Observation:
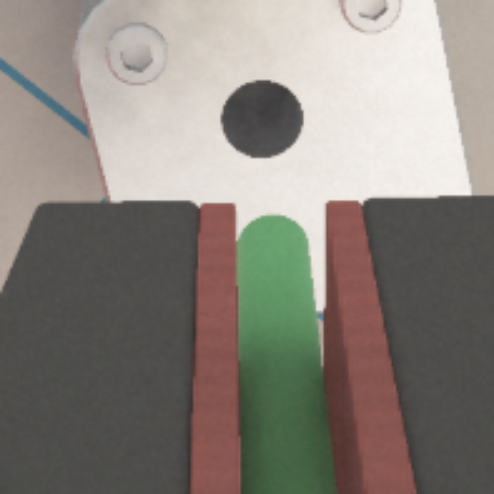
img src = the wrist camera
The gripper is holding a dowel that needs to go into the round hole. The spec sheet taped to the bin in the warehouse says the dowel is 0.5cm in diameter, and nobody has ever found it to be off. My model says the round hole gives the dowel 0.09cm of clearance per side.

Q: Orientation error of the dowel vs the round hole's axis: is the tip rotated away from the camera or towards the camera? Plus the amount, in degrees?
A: 1° towards
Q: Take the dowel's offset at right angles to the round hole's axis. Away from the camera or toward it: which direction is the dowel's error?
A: Away from the camera.
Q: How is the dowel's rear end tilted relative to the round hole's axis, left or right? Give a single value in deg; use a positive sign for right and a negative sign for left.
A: -2
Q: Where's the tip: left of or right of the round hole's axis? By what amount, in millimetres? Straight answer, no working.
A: 0.8 mm left
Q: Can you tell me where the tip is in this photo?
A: [272, 247]
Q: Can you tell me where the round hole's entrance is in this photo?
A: [262, 119]
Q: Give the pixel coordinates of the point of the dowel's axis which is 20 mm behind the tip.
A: [281, 387]
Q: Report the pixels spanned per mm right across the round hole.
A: 12.2
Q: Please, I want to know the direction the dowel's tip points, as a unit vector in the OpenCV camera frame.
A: [-0.01, -0.32, 0.95]
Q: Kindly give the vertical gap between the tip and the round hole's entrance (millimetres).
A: 25.1
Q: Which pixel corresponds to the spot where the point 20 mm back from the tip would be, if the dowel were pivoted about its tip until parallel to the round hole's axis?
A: [293, 379]
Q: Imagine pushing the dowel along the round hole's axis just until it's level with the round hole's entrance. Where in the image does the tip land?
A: [254, 131]
